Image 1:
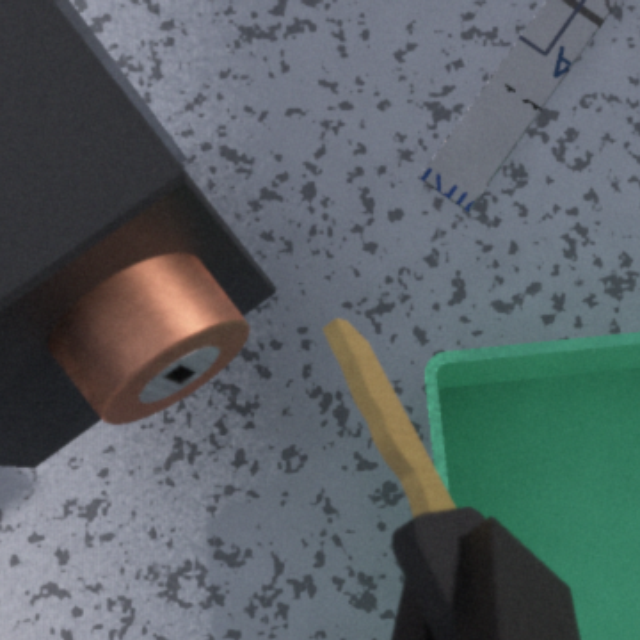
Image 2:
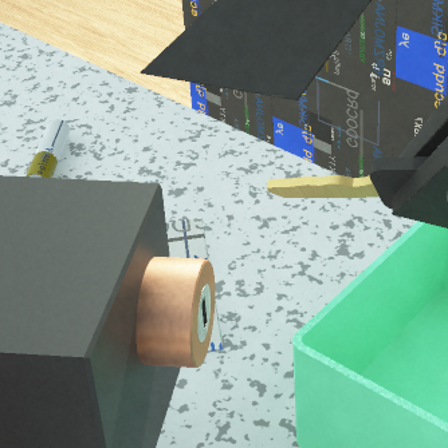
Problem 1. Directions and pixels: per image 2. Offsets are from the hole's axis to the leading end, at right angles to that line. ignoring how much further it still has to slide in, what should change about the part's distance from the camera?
make it closer

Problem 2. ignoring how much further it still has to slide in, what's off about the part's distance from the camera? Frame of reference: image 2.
it's too far

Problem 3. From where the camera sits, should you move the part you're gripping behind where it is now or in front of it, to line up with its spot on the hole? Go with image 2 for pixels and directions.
In front

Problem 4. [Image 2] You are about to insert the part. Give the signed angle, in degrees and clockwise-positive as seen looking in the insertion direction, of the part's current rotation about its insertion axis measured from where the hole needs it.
-25°

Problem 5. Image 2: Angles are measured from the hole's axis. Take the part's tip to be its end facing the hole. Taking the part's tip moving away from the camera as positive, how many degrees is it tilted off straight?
15°

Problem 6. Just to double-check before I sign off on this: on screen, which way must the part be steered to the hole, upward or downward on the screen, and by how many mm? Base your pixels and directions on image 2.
Downward, 31.8 mm

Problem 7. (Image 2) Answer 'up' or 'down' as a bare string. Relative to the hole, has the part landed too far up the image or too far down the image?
up

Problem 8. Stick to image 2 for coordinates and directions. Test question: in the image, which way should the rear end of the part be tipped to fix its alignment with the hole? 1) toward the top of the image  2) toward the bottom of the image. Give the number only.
2
